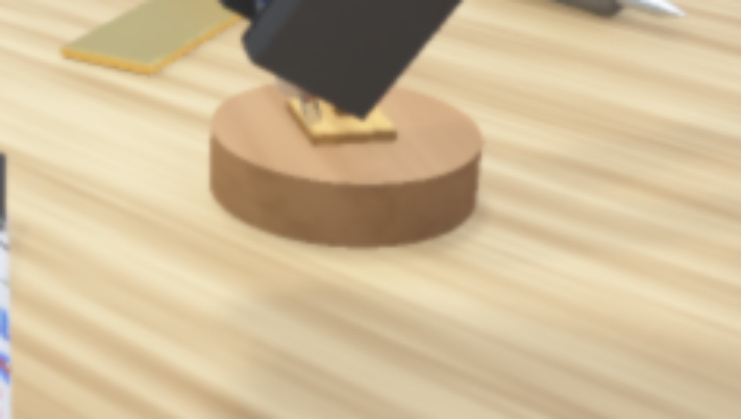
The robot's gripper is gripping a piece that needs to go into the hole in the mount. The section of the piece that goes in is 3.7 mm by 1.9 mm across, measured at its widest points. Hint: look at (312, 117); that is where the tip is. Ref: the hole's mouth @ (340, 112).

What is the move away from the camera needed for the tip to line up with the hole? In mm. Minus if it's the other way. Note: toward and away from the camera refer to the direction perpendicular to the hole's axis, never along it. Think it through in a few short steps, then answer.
Tip at (312, 117), hole at (340, 112)
Gap along the axis ≈ 11.2 mm
Pushed straight in, it lands at (308, 190)
Its miss has a component of 80.1 px towards the camera
Scale that way ≈ 2.61 px/mm
Offset = 80.1 / 2.61 = 30.7 mm
Answer: 30.7

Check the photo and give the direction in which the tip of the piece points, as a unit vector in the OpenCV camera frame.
[0.25, 0.79, 0.56]

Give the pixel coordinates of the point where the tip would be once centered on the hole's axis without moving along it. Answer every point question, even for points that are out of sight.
(344, 46)
